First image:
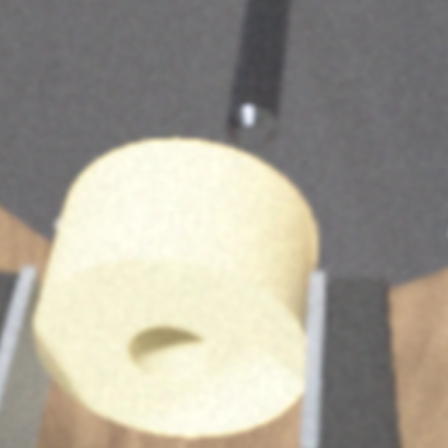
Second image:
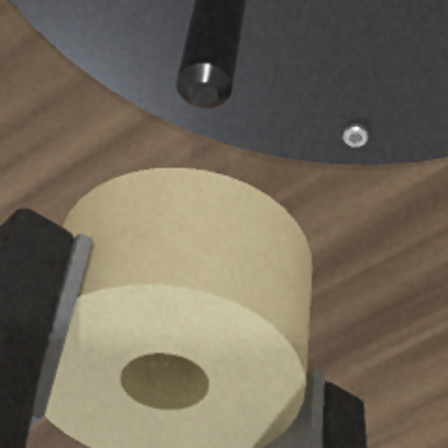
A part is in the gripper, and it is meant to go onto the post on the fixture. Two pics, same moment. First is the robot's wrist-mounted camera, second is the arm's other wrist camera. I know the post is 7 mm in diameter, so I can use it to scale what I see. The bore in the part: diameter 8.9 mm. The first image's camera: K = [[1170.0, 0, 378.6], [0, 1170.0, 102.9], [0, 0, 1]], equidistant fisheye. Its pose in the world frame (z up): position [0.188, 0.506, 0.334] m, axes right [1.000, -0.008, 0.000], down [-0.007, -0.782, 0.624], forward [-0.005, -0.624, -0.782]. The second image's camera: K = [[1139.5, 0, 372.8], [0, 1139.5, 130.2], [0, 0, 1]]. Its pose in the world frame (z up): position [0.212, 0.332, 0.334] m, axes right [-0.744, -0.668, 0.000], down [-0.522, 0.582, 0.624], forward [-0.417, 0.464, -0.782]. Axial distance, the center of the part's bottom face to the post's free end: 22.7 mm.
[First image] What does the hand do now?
Move the part 5.4 mm right and 3.7 mm away from the camera. Then slide it straight on.
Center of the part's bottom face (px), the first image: (190, 235)
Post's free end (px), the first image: (250, 136)
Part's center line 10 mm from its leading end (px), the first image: (179, 302)
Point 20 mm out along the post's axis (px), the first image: (236, 248)
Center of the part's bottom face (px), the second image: (186, 261)
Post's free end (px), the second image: (202, 94)
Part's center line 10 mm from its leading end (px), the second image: (174, 329)
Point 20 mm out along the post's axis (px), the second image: (181, 202)
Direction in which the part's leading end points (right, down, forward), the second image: [0.00, -0.62, 0.78]
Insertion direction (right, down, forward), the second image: [0.00, -0.62, 0.78]
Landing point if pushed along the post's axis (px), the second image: (209, 135)
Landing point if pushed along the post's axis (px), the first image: (212, 107)

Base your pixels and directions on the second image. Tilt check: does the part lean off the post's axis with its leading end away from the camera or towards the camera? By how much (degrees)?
0°
